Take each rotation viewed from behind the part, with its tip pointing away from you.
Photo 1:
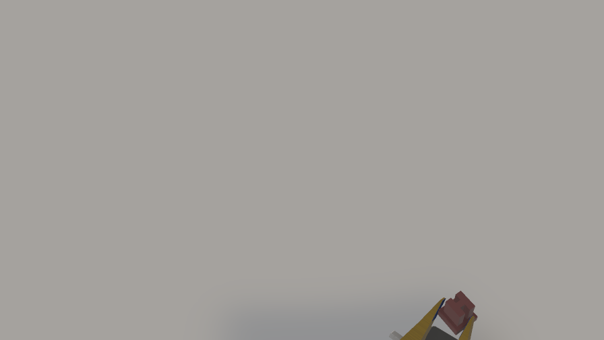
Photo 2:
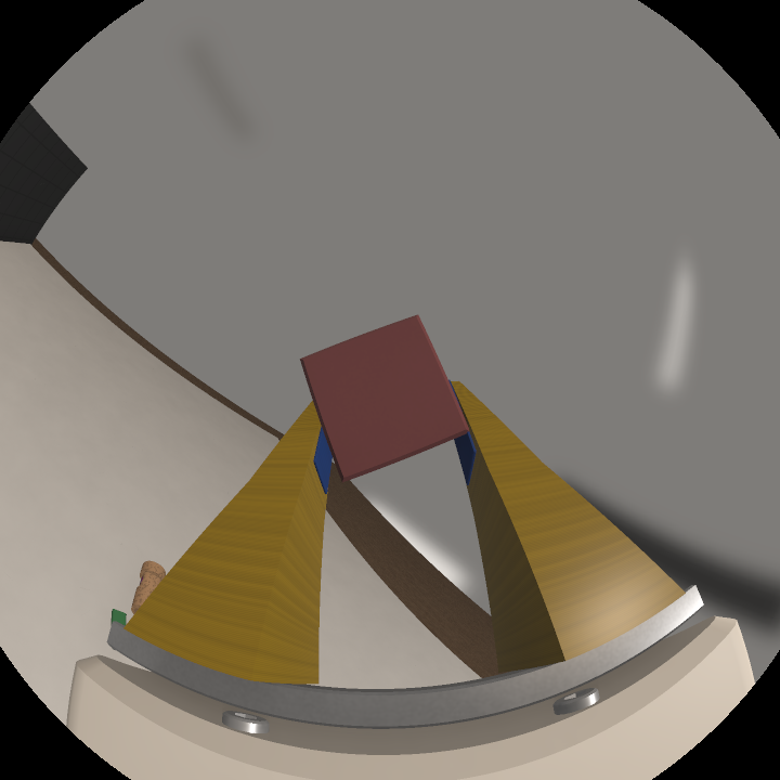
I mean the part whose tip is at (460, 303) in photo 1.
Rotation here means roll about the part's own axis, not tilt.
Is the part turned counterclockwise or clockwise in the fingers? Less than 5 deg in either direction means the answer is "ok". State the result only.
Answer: counterclockwise
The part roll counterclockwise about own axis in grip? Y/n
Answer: yes
